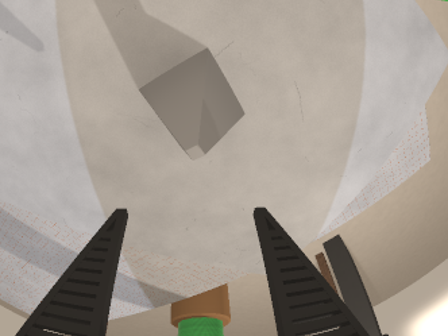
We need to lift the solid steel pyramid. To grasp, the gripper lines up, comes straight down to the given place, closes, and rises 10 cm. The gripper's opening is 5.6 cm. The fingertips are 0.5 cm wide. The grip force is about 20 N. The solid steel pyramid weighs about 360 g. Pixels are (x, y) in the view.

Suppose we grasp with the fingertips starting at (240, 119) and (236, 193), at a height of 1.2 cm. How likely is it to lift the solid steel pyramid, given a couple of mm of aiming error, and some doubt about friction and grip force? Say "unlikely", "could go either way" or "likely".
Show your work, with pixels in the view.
Way in: a finger hits the solid steel pyramid at (237, 121).
Answer: unlikely
